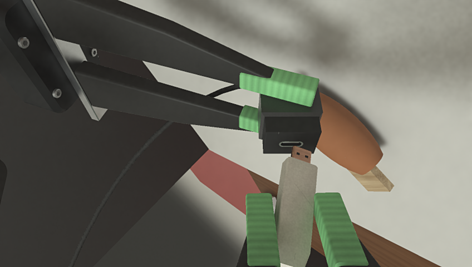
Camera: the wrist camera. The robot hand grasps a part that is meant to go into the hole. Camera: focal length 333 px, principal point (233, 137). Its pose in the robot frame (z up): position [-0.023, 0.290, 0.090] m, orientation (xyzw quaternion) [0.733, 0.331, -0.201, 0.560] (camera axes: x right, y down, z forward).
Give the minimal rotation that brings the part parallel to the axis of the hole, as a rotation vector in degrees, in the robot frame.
[-6, 11, -2]

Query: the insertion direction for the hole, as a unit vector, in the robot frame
[-0.54, -0.41, -0.74]

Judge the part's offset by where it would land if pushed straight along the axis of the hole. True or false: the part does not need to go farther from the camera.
False

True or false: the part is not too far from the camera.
True

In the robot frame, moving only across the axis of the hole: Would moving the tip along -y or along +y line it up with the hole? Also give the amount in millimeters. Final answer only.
-y, 3.6 mm

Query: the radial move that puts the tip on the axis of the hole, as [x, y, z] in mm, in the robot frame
[-1.0, -3.6, 2.7]

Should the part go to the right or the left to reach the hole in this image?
The left

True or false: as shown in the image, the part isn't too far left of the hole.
True

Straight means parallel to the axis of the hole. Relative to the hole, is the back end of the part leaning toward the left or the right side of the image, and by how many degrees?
Toward the left side, 11.9 degrees

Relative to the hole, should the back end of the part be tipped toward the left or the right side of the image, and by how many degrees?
Toward the right side, 11.9 degrees

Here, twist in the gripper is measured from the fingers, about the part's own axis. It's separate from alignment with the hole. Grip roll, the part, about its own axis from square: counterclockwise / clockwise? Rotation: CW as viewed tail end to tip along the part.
Clockwise

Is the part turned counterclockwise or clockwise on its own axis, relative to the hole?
Clockwise

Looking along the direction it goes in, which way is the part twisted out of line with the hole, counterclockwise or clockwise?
It's twisted 16.7° clockwise out of line.

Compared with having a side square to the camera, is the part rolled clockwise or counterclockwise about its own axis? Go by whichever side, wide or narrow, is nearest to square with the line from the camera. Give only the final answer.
Clockwise

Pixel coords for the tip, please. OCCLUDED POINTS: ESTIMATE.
(301, 149)

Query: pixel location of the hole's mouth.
(291, 144)

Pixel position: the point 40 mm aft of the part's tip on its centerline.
(289, 248)

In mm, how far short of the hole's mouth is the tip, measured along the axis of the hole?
4.6 mm

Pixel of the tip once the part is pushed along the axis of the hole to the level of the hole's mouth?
(300, 140)
